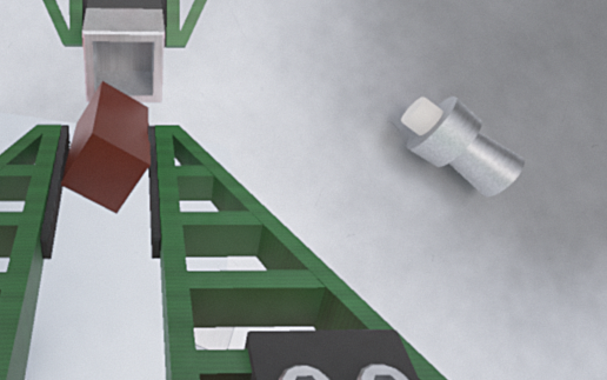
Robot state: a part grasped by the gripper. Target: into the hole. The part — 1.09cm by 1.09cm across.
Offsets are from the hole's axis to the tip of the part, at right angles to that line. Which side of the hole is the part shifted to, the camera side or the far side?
The far side, 8.0 mm.
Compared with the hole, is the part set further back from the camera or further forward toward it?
Further back
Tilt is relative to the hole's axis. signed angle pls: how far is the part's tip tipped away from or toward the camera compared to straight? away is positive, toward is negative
+10.1°
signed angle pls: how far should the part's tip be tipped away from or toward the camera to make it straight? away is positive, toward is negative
-10.1°
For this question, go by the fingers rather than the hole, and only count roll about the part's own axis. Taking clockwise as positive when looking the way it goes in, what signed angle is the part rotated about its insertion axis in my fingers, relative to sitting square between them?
30.8°
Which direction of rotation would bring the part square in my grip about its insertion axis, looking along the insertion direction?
Counterclockwise
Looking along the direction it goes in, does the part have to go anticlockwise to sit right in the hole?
Yes
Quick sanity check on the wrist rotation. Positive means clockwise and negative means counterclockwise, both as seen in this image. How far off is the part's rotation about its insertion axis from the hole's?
30.7°
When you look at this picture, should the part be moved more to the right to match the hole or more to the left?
right
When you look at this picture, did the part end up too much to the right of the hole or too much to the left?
left
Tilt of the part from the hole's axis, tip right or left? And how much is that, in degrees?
1.2 degrees right
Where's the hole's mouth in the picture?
[123, 69]
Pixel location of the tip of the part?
[112, 115]
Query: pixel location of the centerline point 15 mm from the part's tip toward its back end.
[108, 145]
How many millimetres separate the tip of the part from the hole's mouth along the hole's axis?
5.2 mm
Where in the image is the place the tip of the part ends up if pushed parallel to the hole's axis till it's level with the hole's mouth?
[113, 102]
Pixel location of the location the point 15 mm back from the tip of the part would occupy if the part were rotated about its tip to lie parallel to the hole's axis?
[109, 157]
